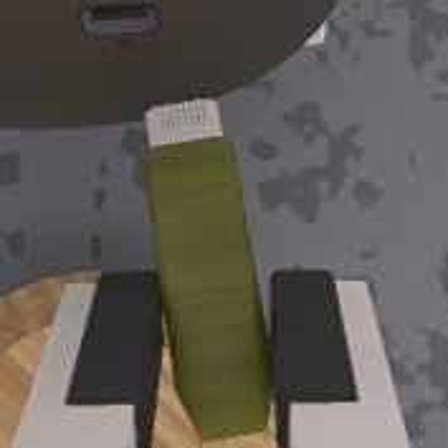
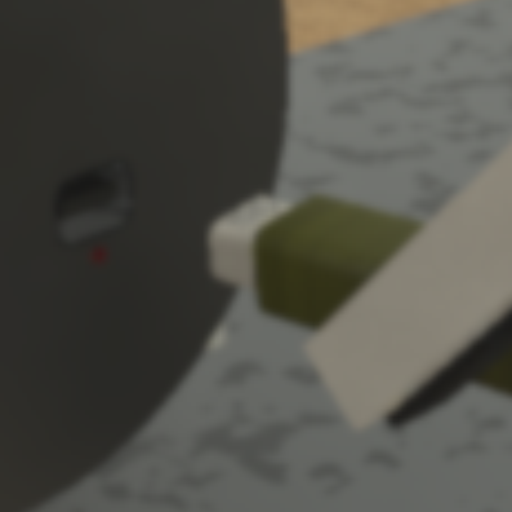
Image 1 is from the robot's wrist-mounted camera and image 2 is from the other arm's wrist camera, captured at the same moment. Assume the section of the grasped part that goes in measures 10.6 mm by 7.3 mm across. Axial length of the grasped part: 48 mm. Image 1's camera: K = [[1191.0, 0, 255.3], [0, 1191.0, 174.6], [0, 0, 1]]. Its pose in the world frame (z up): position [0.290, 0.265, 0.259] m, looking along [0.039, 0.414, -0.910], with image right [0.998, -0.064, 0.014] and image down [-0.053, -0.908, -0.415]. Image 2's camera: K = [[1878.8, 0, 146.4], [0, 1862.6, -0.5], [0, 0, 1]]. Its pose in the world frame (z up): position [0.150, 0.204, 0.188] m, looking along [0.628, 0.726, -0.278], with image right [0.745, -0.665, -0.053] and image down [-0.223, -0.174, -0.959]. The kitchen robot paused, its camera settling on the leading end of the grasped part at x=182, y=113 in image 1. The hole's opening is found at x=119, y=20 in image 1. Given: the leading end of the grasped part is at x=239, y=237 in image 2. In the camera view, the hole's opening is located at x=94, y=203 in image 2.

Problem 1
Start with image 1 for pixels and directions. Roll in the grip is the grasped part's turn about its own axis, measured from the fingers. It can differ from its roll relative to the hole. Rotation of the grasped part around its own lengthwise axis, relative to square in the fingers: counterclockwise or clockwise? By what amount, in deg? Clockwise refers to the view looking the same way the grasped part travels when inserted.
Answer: Counterclockwise, 3°

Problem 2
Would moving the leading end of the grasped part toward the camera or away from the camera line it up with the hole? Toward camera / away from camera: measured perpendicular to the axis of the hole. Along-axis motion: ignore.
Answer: Toward

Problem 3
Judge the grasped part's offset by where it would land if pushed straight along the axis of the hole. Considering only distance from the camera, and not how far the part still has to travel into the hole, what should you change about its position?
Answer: Move it closer to the camera

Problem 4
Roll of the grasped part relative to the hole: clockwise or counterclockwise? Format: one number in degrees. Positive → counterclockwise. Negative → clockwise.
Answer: +3

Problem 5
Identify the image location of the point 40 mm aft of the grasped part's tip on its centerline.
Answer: x=223, y=372

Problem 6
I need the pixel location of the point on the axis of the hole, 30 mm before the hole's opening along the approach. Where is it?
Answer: x=126, y=201

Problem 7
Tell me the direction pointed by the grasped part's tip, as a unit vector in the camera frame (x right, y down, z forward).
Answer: [-0.17, -0.90, 0.41]

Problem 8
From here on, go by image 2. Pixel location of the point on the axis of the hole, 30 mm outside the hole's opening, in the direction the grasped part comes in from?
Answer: x=281, y=273

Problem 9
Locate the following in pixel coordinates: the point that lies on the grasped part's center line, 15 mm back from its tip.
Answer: x=345, y=269

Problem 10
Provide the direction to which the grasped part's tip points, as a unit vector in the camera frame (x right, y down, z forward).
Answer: [-0.74, -0.15, 0.66]

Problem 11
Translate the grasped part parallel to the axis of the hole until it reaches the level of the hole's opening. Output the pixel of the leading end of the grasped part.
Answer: x=150, y=204

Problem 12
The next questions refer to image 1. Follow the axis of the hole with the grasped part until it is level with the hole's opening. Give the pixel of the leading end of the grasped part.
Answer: x=177, y=26

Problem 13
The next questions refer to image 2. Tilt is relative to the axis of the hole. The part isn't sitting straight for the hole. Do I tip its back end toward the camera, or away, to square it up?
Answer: Toward

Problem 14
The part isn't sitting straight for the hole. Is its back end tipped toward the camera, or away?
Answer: Away
